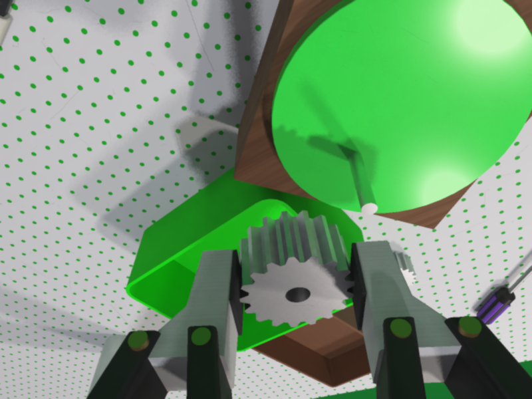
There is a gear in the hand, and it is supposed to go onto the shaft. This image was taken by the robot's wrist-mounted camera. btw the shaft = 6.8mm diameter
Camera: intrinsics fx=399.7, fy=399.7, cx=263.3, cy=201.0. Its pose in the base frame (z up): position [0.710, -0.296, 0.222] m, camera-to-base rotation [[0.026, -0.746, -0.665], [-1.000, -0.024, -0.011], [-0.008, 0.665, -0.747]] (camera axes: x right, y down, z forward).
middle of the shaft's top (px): (369, 209)
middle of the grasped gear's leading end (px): (290, 248)
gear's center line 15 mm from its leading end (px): (296, 286)
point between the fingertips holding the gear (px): (295, 265)
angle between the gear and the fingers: 4°
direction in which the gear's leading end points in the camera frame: [-0.07, -0.65, 0.75]
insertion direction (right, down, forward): [0.01, -0.67, 0.75]
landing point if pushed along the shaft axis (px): (286, 174)
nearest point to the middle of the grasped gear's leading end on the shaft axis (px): (390, 283)
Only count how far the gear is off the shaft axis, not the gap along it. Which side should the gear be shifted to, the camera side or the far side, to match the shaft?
The far side, 26.2 mm.
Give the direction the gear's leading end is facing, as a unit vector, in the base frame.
[-0.01, 0.07, -1.00]
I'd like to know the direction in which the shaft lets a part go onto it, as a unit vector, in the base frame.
[0.00, 0.00, -1.00]
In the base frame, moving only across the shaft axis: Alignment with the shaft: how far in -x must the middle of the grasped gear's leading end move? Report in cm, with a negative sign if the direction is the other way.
1.73
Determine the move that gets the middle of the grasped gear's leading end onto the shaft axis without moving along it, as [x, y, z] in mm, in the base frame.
[-17.3, -36.2, 0.0]
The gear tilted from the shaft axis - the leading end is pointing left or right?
left
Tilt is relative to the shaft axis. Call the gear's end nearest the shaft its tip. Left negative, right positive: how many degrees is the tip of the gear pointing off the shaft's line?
-4°
